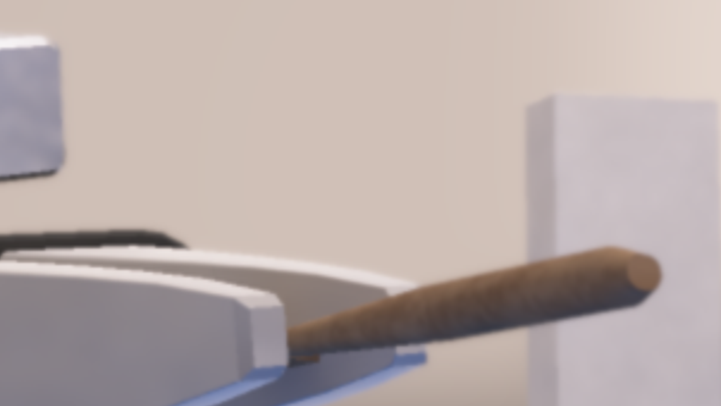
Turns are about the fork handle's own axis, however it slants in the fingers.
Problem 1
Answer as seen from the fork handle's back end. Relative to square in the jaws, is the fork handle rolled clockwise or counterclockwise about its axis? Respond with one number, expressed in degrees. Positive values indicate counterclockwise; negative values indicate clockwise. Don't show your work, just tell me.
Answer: 11

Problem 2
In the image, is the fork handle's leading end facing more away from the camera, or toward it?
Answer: toward
